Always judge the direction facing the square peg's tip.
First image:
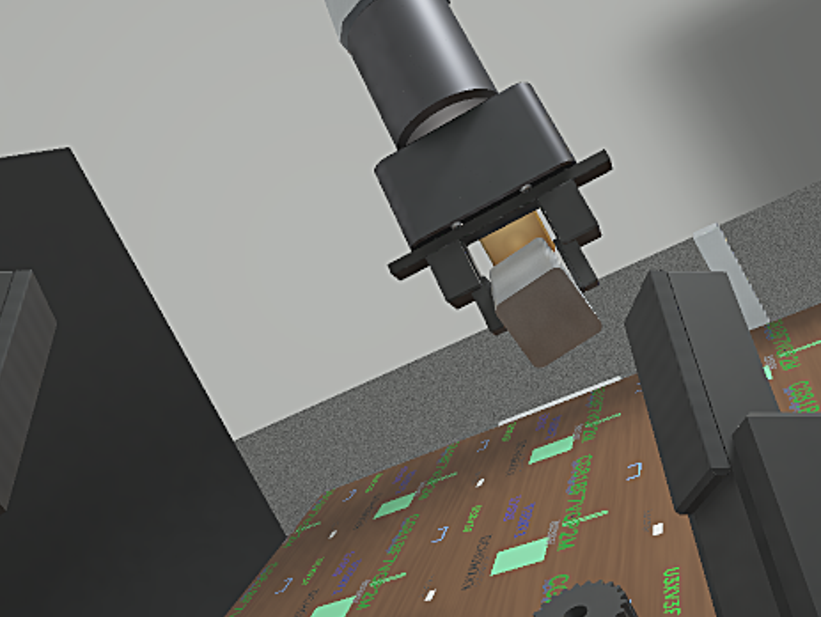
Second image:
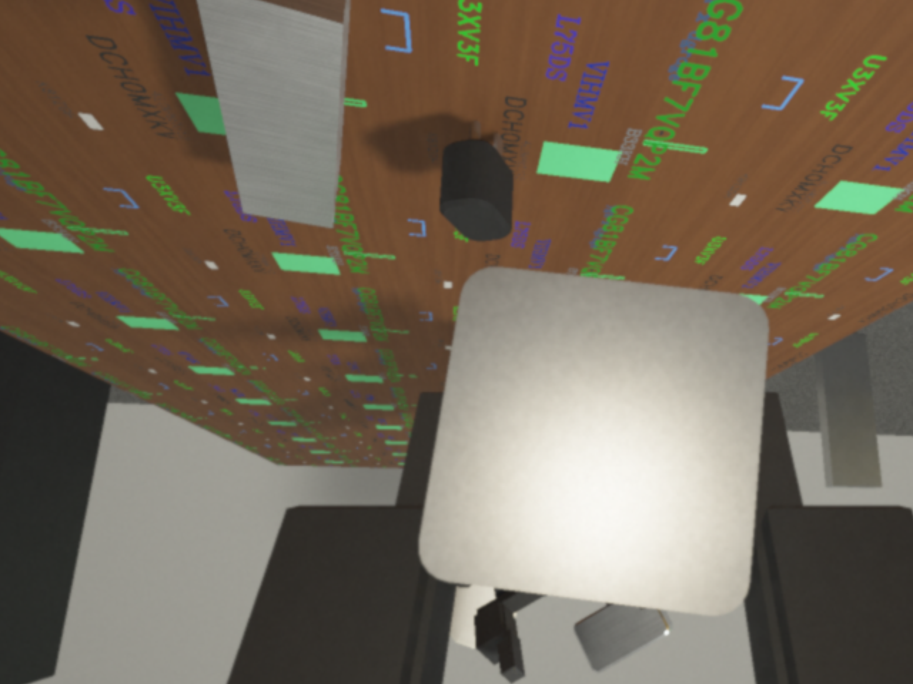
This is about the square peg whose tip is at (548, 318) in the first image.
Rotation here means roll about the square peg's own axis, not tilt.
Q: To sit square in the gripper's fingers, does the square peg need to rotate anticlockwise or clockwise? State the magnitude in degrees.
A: 7° clockwise

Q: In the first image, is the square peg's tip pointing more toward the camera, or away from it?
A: Toward

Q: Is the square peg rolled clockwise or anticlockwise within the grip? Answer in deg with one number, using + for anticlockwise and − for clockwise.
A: +7

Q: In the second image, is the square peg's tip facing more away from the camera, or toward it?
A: Away
